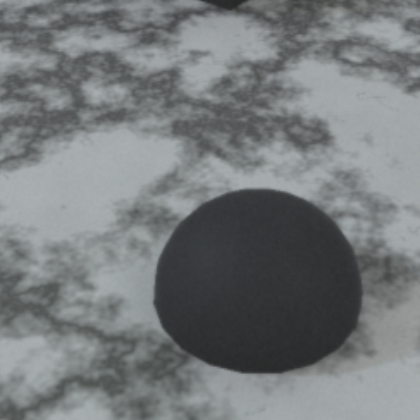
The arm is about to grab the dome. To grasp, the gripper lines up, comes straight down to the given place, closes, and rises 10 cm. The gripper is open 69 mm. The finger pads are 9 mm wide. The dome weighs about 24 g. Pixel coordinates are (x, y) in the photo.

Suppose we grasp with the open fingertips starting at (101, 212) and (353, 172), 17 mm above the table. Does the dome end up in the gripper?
No.
